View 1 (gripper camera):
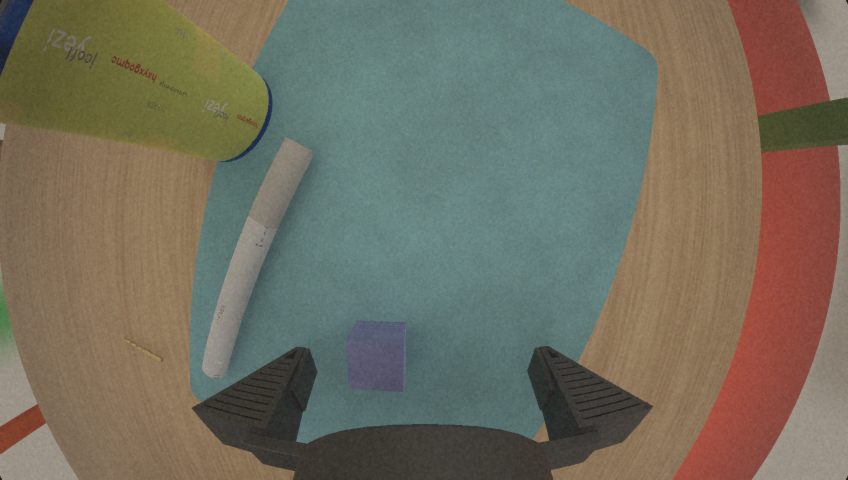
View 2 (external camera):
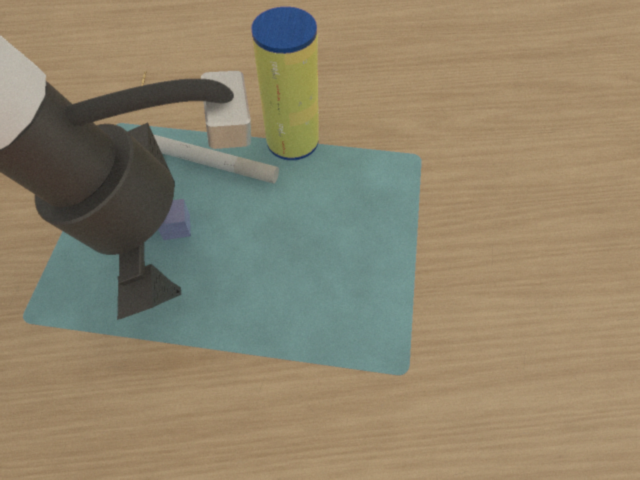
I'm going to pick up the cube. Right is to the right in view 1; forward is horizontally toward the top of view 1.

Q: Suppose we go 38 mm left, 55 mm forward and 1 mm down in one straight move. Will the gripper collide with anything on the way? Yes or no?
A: Yes
